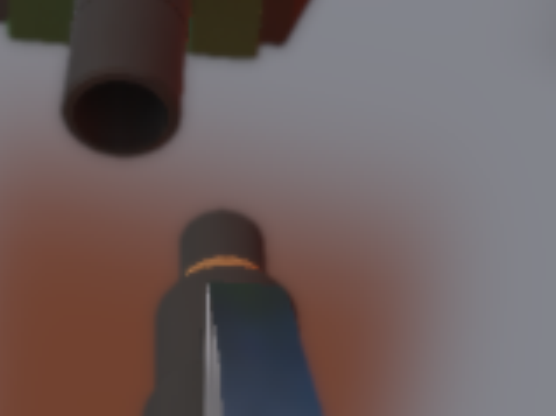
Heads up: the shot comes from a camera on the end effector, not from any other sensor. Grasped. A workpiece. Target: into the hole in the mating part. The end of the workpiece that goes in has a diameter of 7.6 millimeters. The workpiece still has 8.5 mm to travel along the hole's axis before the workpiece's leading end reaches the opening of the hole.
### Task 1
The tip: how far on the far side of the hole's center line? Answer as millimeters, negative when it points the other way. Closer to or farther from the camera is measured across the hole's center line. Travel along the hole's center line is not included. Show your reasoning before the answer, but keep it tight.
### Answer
Tip at [221, 241], hole at [120, 116]
Gap along the axis ≈ 8.5 mm
Pushed straight in, it lands at [224, 172]
Its miss has a component of 48.2 px farther from the camera
Scale that way ≈ 8.17 px/mm
Offset = 48.2 / 8.17 = 5.9 mm
Answer: 5.9

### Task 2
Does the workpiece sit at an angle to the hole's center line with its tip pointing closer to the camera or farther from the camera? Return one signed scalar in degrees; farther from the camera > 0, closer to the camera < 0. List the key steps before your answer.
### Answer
Tip at [221, 241]
10 mm back along its center line: [226, 320]
If it were straight, that would be at [218, 330]
The difference has a component of 9.7 px closer to the camera
At about 8.22 px/mm, that's 9.7 / 8.22 = 1.2 mm
Its rear end leans asin(1.2 / 10) = 7° that way, so its tip points farther from the camera
Answer: 7
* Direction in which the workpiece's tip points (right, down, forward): [0.00, -0.50, 0.87]
